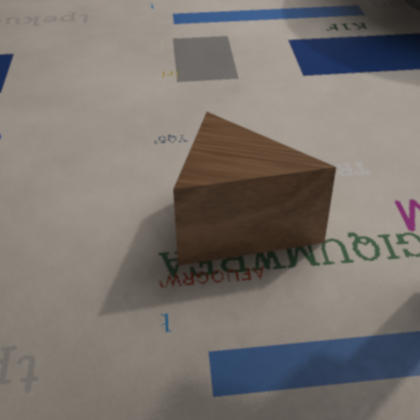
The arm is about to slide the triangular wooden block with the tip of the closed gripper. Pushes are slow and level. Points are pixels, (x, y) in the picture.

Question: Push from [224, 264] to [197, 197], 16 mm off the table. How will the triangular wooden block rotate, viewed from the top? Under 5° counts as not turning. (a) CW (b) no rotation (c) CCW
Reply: a

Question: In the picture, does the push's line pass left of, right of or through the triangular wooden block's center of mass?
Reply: Left of it

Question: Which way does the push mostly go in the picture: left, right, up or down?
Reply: up
